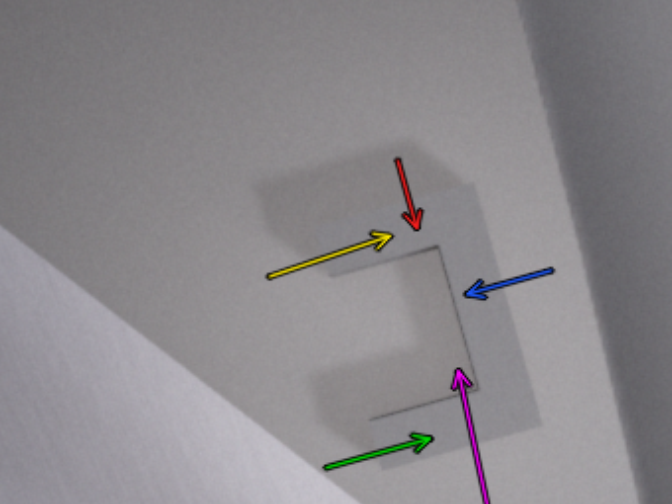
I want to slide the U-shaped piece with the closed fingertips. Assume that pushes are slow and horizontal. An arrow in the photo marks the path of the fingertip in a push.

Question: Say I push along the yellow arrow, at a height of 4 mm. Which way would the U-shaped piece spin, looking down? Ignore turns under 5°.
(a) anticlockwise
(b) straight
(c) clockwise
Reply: c

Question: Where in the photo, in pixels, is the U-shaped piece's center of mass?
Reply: (445, 321)

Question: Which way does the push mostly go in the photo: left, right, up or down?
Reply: right

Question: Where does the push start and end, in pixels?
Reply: From (269, 276) to (389, 236)
